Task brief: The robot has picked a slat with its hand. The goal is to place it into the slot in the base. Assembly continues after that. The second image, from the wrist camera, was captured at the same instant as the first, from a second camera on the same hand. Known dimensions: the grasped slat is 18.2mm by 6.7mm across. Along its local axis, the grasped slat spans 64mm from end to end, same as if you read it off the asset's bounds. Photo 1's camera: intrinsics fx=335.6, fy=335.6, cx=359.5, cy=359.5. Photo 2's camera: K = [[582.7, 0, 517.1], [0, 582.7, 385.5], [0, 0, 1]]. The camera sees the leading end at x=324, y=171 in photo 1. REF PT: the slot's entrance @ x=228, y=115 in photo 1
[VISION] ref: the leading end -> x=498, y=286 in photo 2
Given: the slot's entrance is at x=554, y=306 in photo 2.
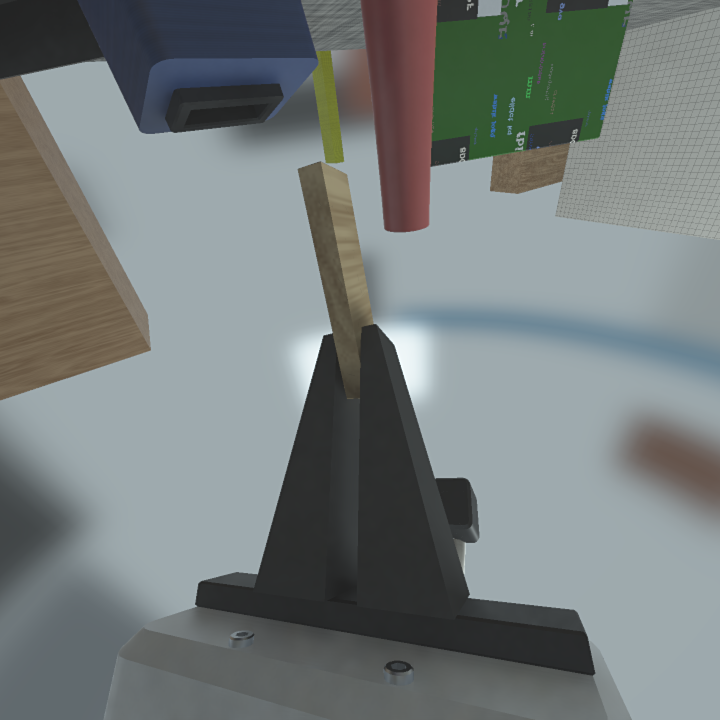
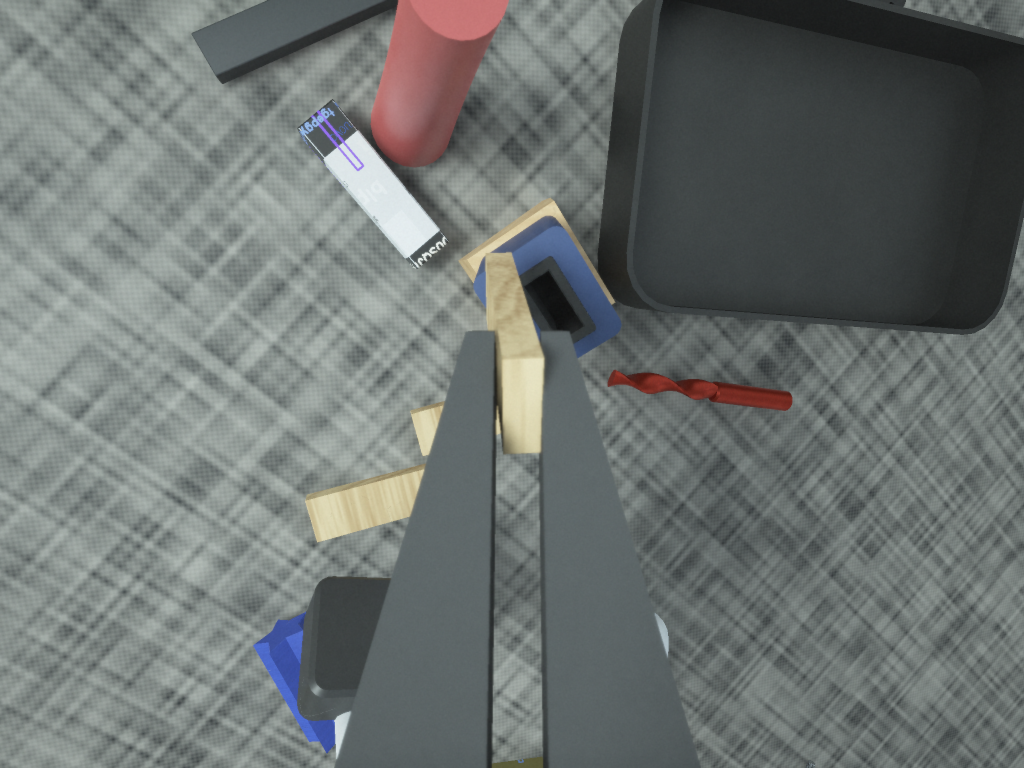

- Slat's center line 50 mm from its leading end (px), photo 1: x=358, y=346
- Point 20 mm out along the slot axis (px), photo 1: x=261, y=200
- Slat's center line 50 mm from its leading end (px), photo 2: x=515, y=371
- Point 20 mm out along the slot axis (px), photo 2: x=559, y=323
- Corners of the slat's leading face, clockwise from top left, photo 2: x=485, y=252, x=511, y=252, x=511, y=319, x=486, y=319
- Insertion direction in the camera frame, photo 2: [-0.01, -0.35, 0.94]
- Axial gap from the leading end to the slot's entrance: 1.8 cm
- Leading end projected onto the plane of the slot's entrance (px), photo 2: x=500, y=275
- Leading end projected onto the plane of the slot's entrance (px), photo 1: x=299, y=94

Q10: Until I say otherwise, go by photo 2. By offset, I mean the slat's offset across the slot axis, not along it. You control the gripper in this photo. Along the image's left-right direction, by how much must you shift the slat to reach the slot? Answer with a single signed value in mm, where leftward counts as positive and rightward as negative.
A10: -16 mm

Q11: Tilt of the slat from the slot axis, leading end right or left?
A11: Left

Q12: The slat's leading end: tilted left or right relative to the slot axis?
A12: Left

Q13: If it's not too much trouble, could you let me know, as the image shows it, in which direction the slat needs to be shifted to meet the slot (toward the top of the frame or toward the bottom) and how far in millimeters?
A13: Toward the bottom of the frame, 9 mm

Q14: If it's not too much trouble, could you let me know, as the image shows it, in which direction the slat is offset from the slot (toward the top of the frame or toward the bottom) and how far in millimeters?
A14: Toward the top of the frame, 9 mm

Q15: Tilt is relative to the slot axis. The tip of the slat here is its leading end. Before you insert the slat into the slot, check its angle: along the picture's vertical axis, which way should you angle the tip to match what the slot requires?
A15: Down

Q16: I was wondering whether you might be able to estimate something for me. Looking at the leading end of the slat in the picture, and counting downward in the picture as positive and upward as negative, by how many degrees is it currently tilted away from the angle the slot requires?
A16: -7°

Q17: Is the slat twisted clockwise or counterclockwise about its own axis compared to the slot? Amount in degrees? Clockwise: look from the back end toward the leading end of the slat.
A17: Clockwise, 33 degrees

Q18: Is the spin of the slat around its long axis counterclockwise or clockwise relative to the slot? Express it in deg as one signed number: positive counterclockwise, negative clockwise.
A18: -33

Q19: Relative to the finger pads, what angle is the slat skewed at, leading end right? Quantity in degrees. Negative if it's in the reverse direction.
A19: -5

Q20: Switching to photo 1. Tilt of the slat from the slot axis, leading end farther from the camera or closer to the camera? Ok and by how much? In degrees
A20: Farther, 5 degrees
